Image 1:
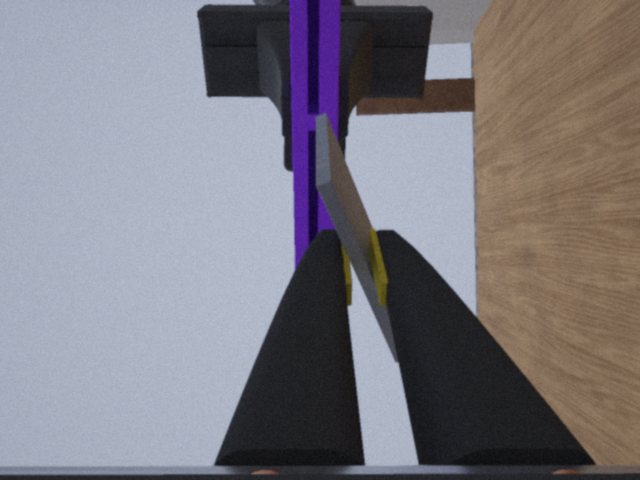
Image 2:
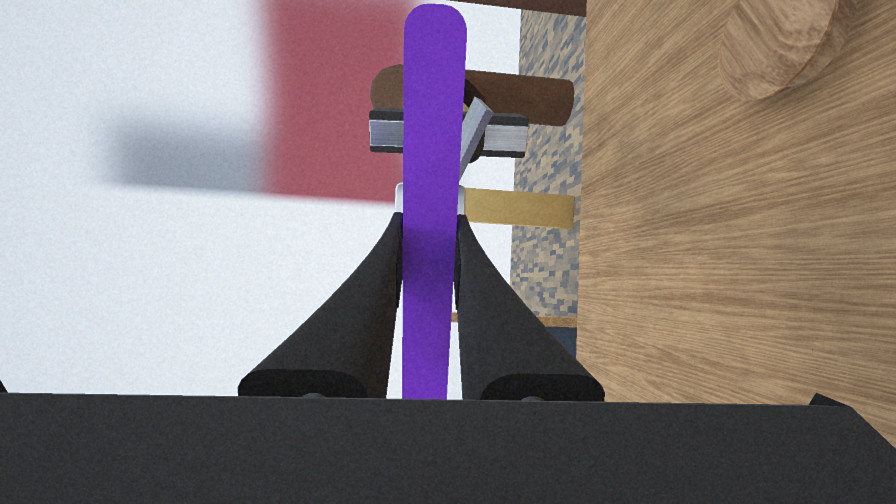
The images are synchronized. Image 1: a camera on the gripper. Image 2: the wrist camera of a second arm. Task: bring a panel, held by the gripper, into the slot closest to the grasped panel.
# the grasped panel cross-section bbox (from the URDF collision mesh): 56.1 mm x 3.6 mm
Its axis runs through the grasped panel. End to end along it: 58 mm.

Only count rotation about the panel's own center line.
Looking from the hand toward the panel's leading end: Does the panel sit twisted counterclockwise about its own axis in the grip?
Yes
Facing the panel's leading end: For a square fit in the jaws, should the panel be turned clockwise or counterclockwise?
Counterclockwise
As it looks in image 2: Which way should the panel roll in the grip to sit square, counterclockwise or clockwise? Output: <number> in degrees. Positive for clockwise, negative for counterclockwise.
-23
